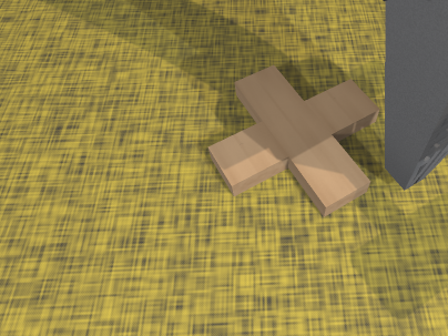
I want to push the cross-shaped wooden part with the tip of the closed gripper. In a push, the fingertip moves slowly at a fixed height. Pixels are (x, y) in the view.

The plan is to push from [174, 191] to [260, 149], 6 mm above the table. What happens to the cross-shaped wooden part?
It slides along with almost no turn.
